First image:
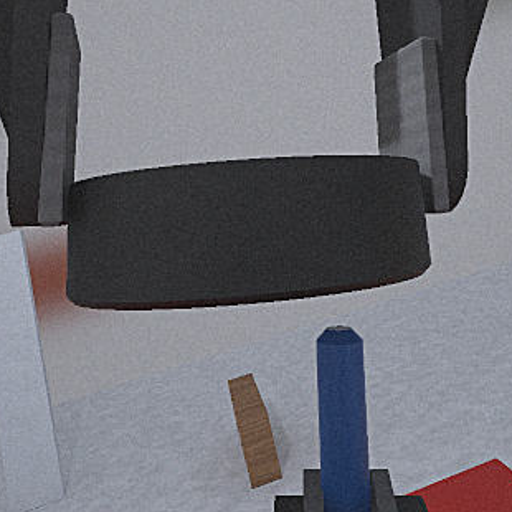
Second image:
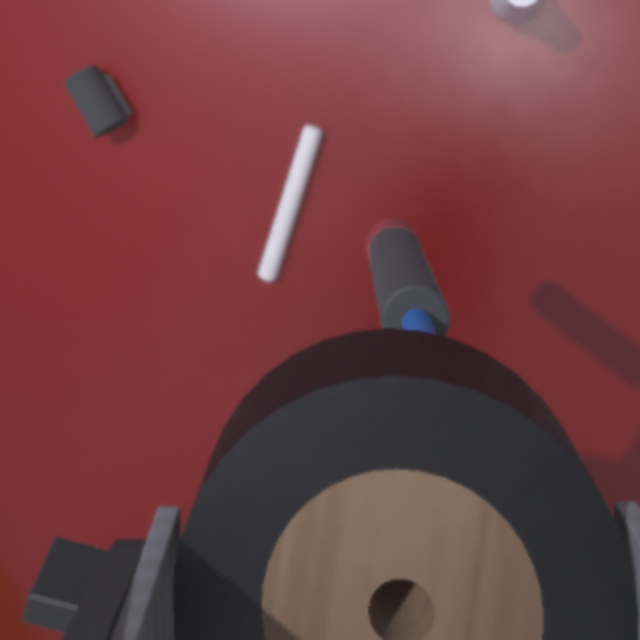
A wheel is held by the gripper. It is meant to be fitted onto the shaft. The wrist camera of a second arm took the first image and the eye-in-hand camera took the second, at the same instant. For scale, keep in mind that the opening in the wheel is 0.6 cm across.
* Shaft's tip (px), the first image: (338, 328)
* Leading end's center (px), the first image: (254, 282)
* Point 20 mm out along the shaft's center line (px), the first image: (331, 161)
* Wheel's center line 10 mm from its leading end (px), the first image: (249, 198)
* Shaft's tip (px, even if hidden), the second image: (473, 508)
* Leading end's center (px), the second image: (393, 522)
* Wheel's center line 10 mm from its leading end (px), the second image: (399, 591)
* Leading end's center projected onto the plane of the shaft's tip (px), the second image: (389, 488)
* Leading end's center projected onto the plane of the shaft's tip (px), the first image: (254, 331)
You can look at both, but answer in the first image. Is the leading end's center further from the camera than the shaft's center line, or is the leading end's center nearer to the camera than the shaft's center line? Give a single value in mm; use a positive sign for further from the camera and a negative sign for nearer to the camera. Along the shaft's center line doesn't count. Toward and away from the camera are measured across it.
-0.5
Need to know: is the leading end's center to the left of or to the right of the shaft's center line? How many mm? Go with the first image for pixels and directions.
10.1 mm left
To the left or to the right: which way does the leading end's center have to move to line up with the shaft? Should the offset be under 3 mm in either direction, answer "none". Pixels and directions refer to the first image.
Right
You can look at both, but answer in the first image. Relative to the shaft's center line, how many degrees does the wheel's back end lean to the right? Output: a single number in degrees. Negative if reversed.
-2.8
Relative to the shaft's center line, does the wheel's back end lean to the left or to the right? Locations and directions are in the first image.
Left
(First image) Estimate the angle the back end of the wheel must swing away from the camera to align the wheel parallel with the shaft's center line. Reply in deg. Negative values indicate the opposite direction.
-1.2
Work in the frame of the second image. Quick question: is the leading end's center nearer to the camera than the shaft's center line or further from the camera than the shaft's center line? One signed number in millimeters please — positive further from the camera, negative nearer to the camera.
-4.3
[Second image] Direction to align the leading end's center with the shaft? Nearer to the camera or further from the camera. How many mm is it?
4.3 mm further
